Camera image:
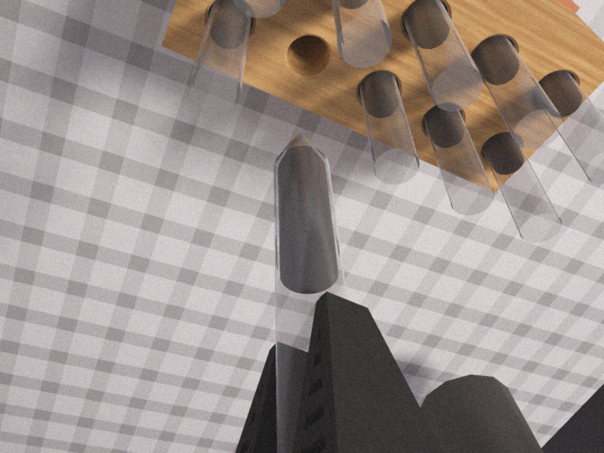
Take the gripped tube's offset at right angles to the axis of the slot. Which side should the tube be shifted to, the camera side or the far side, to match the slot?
The far side, 6.3 mm.
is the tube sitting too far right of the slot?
no
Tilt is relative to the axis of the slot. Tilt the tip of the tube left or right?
Right
